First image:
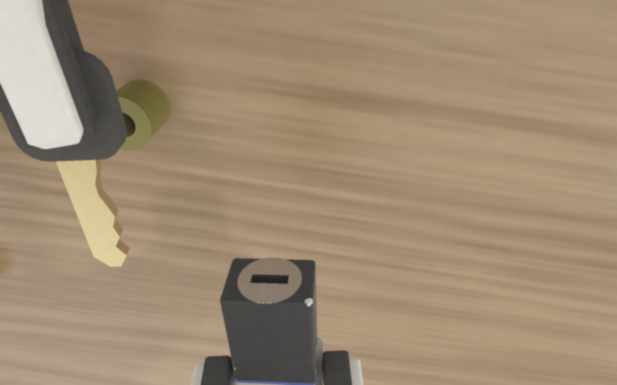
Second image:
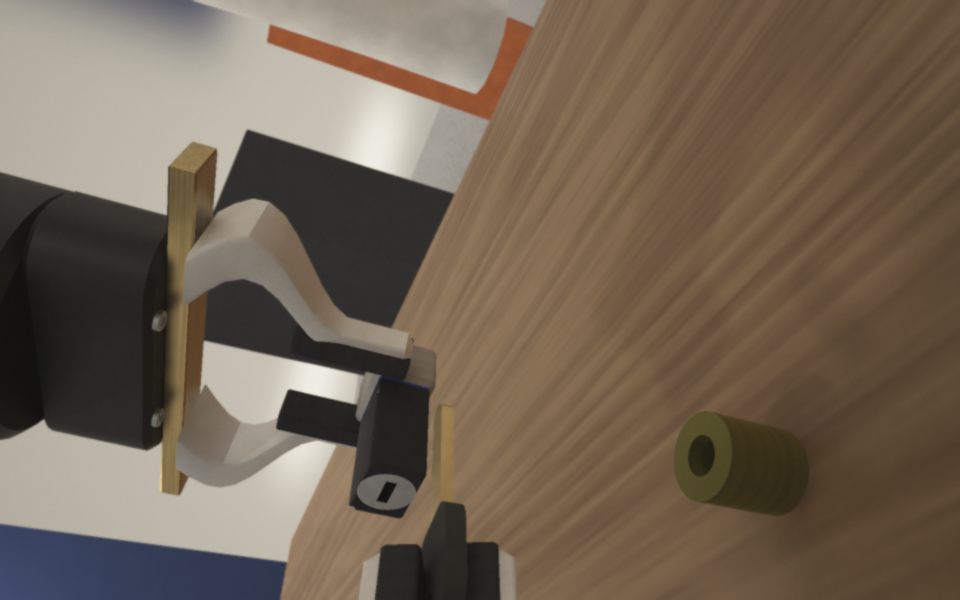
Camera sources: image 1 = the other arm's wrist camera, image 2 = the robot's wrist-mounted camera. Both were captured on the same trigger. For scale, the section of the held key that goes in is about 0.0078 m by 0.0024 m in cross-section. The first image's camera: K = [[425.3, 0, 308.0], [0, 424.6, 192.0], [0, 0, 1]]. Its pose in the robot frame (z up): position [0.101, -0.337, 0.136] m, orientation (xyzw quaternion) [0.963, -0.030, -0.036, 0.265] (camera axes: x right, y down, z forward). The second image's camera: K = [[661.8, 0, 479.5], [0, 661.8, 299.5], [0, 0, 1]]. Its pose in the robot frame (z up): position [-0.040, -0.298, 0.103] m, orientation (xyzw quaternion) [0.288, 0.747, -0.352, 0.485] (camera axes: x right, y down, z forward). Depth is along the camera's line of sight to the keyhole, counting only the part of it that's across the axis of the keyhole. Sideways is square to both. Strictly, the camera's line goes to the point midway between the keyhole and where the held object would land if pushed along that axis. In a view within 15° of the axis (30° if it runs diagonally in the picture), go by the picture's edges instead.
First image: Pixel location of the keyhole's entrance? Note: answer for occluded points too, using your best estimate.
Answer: [269, 279]
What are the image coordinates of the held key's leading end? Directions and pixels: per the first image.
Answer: [117, 262]
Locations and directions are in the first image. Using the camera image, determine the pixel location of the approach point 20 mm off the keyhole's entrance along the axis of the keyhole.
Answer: [261, 203]
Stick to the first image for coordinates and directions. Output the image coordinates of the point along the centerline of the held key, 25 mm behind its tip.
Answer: [82, 164]
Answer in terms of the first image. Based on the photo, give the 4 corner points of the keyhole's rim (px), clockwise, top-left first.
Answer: [252, 274], [289, 275], [287, 284], [250, 283]
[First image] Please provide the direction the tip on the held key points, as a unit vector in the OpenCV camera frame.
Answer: [0.03, 0.84, 0.54]
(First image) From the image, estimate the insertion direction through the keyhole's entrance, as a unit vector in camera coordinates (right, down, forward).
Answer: [0.03, 0.84, 0.54]
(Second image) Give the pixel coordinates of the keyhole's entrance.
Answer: [386, 492]
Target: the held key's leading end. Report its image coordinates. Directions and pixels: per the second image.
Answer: [442, 408]
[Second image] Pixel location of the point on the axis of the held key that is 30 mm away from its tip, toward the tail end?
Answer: [440, 540]
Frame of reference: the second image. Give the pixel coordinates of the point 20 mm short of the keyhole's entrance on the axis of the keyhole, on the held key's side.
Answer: [379, 571]
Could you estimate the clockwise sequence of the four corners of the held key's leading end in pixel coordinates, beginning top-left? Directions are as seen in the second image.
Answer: [438, 403], [449, 405], [446, 413], [435, 411]
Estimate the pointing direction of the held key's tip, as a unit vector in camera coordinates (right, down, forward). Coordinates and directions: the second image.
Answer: [-0.03, -0.62, 0.79]
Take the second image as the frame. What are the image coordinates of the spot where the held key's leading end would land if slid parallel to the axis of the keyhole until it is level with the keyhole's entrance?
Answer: [442, 400]
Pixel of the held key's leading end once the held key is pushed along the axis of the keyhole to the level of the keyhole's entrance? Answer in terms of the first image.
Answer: [120, 270]
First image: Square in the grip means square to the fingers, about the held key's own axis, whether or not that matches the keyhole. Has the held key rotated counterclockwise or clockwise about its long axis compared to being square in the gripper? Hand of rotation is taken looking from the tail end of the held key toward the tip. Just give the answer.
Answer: Clockwise
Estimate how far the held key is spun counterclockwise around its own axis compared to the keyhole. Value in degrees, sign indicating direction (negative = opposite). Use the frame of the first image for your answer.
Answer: +5
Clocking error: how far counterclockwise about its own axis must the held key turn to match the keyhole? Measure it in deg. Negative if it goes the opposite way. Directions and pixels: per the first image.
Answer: -5
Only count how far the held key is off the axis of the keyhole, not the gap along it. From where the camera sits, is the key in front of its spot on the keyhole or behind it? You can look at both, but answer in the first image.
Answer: behind
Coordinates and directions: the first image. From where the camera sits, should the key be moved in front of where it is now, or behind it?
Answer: in front
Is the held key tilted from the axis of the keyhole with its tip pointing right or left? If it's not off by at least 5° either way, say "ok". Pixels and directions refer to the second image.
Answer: ok
